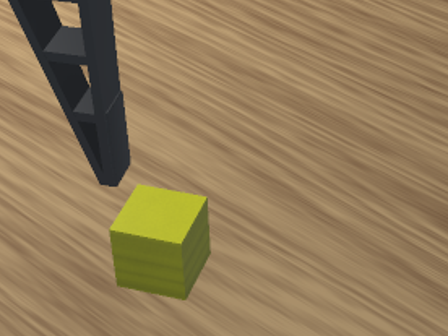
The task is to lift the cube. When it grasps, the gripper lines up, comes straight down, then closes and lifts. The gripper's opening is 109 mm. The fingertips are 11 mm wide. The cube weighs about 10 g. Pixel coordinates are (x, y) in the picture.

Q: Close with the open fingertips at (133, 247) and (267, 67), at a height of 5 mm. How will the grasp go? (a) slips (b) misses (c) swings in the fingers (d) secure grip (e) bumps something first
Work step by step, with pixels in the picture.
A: Way in: a finger hits the cube at (125, 205).
Answer: e
